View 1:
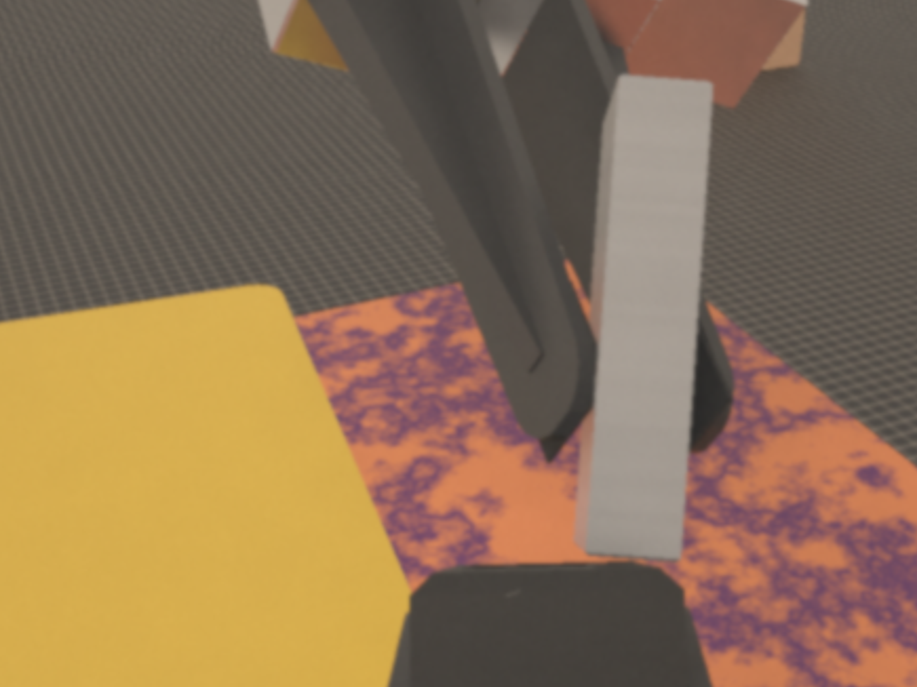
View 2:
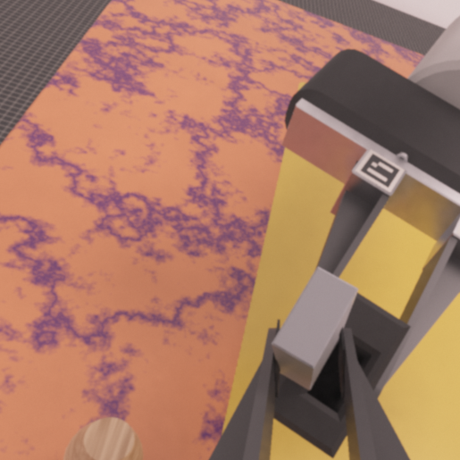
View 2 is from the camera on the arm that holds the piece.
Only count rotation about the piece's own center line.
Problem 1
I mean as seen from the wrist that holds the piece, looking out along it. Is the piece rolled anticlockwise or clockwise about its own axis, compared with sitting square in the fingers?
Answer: clockwise

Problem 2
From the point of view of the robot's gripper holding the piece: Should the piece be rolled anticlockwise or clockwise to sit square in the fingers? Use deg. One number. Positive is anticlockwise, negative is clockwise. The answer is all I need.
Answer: 29.7

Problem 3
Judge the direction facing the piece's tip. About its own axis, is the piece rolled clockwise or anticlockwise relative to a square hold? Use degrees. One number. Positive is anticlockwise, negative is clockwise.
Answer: 29.7

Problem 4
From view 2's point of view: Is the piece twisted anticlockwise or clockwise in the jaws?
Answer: clockwise

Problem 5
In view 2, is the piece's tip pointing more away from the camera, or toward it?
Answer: away
